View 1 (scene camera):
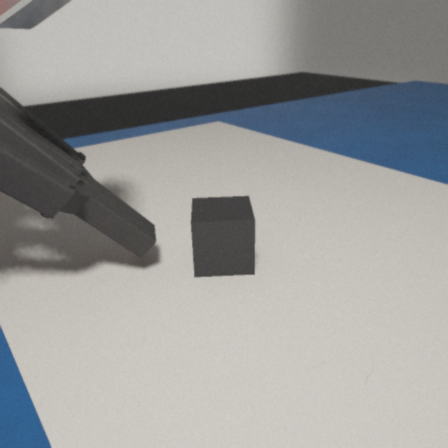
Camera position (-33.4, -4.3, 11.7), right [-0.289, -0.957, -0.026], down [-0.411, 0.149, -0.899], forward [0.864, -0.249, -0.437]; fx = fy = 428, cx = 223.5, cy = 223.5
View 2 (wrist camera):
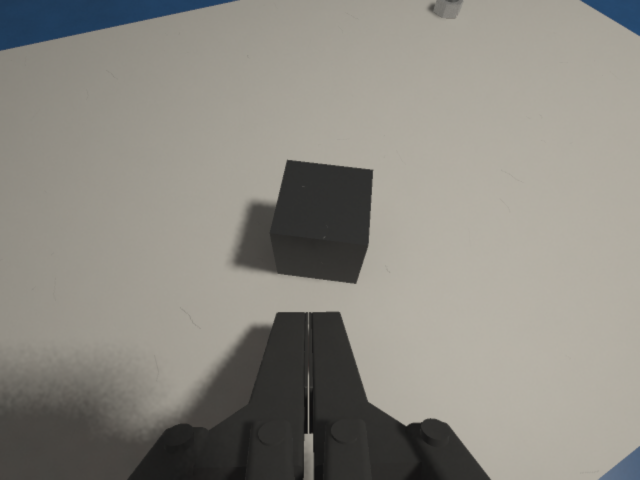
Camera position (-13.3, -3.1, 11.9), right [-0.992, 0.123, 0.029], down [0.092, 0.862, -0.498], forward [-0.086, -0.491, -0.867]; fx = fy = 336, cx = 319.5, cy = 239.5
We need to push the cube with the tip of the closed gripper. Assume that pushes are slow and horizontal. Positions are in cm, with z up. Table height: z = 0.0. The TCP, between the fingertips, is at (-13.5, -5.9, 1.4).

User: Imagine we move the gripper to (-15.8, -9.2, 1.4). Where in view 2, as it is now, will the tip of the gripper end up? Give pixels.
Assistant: (360, 232)

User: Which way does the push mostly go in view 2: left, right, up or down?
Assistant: up

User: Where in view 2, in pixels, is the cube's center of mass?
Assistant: (323, 224)

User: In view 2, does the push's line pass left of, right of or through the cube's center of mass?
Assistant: Right of it

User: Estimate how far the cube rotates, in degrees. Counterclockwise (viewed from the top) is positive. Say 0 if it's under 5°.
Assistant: 27
